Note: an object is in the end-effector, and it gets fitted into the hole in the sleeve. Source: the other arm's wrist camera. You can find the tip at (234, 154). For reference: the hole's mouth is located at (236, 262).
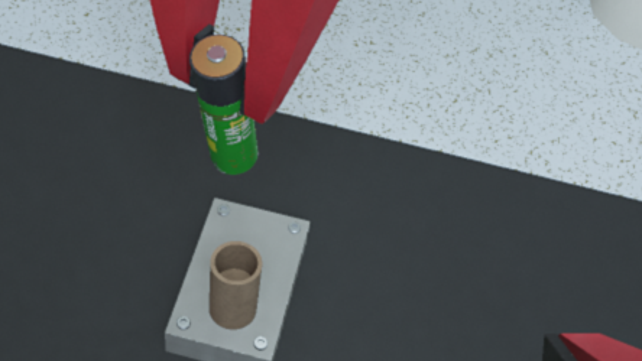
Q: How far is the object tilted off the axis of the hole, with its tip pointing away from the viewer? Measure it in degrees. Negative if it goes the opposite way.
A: 10
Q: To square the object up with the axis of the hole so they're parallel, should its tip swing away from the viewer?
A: no
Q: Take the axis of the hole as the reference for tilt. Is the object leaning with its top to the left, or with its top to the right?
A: Top to the left
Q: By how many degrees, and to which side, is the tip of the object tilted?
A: 7° to the right
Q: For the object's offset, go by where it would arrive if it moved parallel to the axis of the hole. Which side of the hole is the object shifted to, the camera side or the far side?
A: The far side, 1.7 mm.
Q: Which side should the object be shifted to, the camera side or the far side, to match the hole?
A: The camera side, 1.7 mm.
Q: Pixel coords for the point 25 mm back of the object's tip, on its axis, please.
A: (226, 109)
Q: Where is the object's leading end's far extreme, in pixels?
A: (235, 134)
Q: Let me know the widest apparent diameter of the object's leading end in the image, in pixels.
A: 47 px
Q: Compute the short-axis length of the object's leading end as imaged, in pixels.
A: 40 px
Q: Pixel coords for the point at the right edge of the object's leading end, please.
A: (257, 154)
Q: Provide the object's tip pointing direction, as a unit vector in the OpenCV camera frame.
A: [0.07, 0.47, 0.88]
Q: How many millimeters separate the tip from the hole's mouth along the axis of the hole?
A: 57.3 mm
